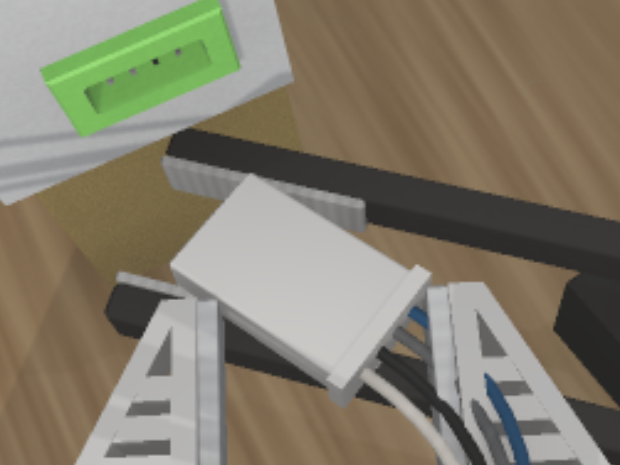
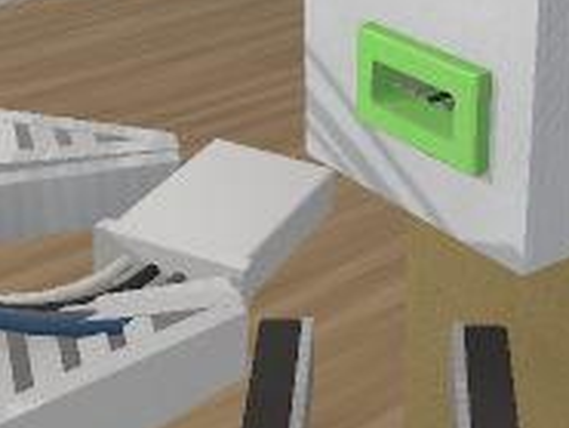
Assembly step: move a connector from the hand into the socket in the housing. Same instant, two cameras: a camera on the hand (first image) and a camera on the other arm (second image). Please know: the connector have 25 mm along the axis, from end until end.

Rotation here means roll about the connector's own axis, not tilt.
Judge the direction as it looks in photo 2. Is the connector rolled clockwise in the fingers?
No

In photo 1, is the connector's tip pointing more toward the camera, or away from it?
Away
